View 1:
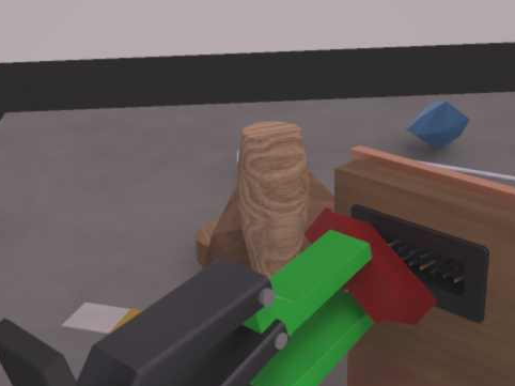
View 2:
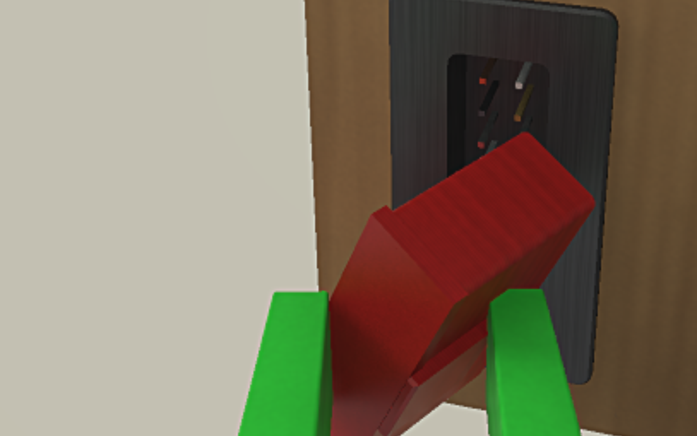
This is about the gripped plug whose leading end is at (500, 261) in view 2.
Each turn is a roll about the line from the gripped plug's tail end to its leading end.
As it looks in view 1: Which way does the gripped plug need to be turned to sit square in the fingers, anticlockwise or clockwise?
Anticlockwise
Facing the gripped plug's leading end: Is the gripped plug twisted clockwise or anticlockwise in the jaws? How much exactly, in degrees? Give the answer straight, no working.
Anticlockwise, 25°
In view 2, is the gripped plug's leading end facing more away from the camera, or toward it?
Away
